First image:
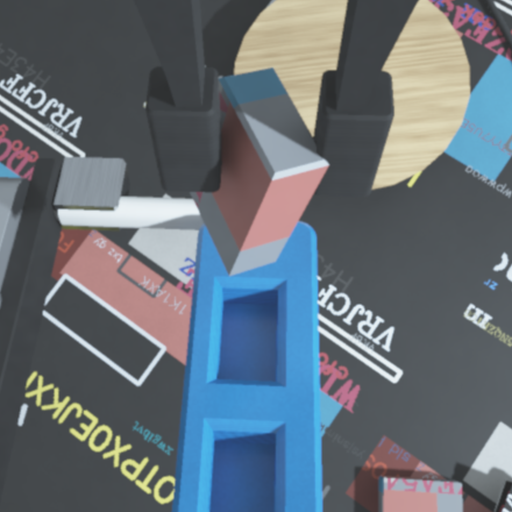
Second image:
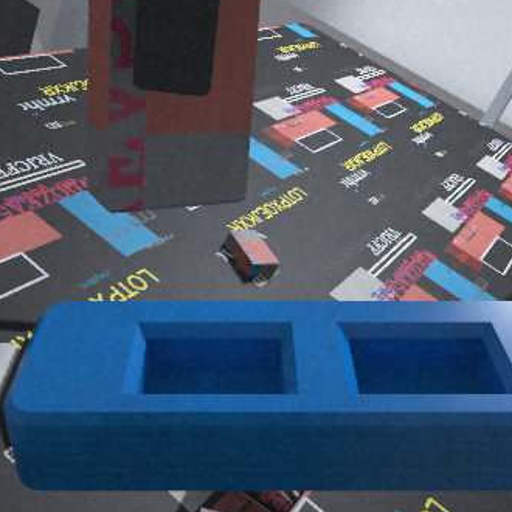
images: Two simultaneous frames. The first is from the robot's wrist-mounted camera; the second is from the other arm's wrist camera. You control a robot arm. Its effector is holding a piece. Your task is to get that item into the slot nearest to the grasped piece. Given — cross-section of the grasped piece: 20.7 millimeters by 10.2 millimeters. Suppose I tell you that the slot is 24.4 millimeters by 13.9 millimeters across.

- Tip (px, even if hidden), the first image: [230, 226]
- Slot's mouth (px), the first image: [248, 328]
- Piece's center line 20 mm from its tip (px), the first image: [253, 169]
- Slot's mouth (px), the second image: [212, 355]
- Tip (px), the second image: [166, 198]
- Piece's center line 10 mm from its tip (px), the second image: [168, 131]
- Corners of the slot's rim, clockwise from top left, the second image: [146, 328], [281, 328], [285, 384], [135, 384]
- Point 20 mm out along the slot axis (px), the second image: [209, 257]
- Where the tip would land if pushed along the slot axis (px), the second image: [176, 371]
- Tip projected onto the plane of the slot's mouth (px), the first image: [232, 306]

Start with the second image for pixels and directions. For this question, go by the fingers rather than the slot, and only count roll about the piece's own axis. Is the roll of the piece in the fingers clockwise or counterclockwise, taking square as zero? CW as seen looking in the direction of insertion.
Counterclockwise

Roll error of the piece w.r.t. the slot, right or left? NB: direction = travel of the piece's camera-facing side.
Right

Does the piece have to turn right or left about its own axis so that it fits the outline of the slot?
Left

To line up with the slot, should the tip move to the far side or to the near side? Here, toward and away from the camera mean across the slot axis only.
Far side

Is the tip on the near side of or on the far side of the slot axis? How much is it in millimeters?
3.4 mm to the near side

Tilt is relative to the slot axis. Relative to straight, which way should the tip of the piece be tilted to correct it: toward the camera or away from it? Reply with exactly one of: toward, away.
away

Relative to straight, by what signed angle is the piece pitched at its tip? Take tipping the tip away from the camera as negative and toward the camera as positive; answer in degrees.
+12°

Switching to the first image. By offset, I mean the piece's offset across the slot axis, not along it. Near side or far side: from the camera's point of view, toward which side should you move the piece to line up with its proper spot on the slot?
Near side

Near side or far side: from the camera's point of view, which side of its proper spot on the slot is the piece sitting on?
Far side
